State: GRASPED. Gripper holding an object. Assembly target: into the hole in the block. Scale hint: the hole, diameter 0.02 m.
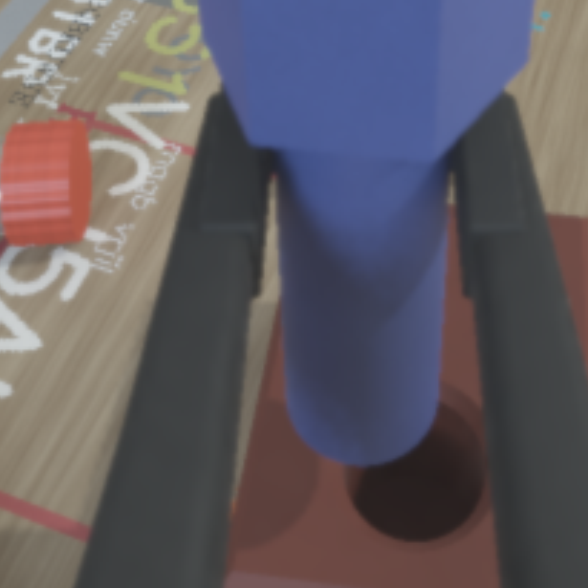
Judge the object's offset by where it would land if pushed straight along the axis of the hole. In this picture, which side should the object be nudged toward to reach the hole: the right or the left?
It should be nudged toward the right.
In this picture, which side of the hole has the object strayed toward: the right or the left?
It has strayed toward the left.
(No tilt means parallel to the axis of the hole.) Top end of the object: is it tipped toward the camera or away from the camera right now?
away
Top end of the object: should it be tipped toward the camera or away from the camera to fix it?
toward
